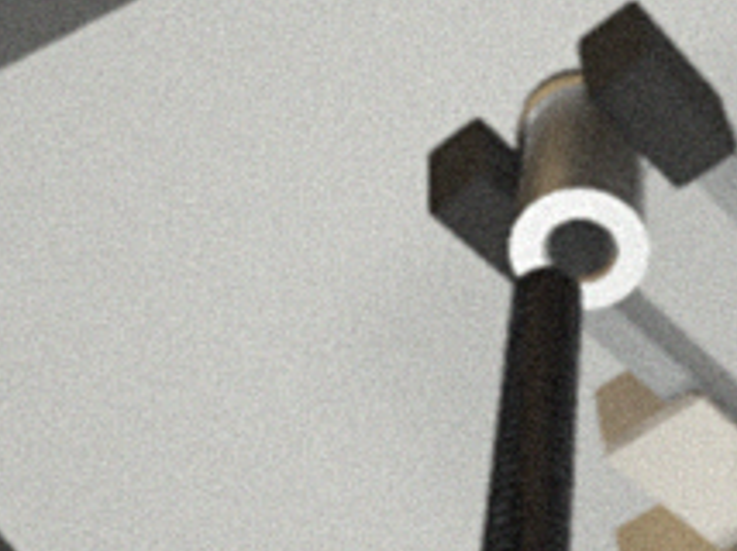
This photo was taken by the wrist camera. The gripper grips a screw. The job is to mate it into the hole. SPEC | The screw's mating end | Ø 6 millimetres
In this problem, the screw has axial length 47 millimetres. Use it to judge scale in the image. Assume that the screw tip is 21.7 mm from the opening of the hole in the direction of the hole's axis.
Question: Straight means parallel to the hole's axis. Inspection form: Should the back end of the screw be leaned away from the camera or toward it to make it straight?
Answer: The back end should be leaned 6° toward the camera.
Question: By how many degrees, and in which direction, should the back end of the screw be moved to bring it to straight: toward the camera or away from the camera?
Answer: 6°, toward the camera
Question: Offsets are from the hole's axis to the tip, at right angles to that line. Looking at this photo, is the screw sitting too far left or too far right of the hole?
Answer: It's sitting too far left.
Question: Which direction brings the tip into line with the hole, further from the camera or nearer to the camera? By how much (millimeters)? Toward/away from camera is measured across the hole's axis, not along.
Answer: 9 mm further
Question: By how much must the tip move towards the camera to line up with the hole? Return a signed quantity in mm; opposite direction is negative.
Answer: -9
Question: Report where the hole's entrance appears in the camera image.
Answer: (579, 251)
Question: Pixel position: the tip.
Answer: (547, 292)
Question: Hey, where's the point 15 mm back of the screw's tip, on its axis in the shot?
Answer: (536, 421)
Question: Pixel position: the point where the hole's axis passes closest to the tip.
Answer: (572, 380)
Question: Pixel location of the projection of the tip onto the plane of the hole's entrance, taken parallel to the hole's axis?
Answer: (559, 171)
